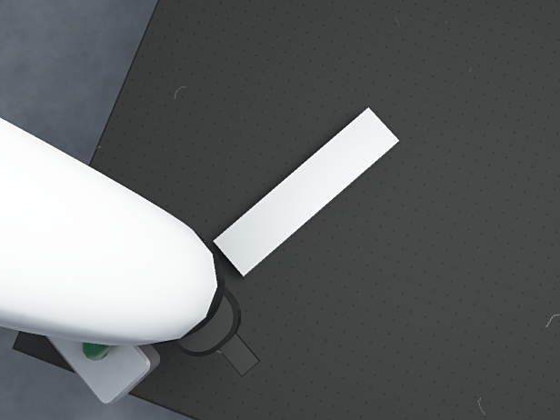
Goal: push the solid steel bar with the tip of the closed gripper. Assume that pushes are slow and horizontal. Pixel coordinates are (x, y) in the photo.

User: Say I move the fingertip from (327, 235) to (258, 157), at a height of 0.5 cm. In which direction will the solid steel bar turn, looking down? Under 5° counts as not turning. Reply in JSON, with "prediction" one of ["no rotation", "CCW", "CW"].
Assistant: {"prediction": "CW"}
